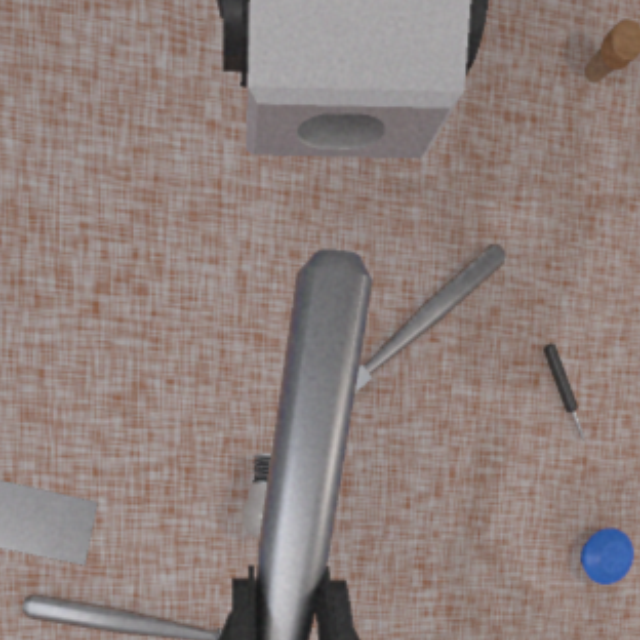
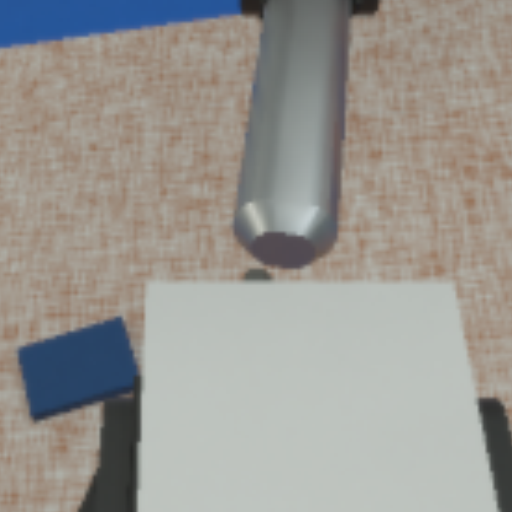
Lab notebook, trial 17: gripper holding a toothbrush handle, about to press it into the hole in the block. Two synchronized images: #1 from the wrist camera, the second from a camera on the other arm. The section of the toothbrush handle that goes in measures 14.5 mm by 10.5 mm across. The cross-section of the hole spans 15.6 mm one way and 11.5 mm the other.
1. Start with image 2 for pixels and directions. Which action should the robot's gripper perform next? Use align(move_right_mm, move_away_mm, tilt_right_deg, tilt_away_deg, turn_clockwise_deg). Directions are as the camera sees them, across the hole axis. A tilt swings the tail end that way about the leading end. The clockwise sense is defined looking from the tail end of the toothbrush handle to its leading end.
align(1.5, -4.1, -7, -1, 6)
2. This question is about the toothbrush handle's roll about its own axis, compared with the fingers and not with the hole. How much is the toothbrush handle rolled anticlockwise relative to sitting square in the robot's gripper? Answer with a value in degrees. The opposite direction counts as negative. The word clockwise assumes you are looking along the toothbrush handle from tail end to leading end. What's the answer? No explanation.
5.6
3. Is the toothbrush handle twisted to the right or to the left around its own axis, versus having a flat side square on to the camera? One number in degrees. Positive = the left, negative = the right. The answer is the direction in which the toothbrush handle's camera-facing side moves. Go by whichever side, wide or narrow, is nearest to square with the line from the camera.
-4.4
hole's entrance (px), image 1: (340, 132)
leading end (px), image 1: (337, 256)
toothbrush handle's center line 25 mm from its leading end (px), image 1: (317, 392)
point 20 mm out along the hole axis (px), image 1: (335, 253)
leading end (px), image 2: (283, 250)
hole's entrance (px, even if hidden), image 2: (300, 330)
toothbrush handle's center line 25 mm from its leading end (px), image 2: (295, 137)
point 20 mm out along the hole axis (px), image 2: (292, 221)
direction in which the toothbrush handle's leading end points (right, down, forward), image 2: [-0.12, 0.78, -0.61]
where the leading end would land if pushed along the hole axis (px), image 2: (290, 353)
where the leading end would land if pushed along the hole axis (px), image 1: (342, 145)
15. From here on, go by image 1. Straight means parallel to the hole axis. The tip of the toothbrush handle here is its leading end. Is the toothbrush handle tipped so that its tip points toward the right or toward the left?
Its tip points toward the right.
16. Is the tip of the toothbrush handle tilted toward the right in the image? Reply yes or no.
yes
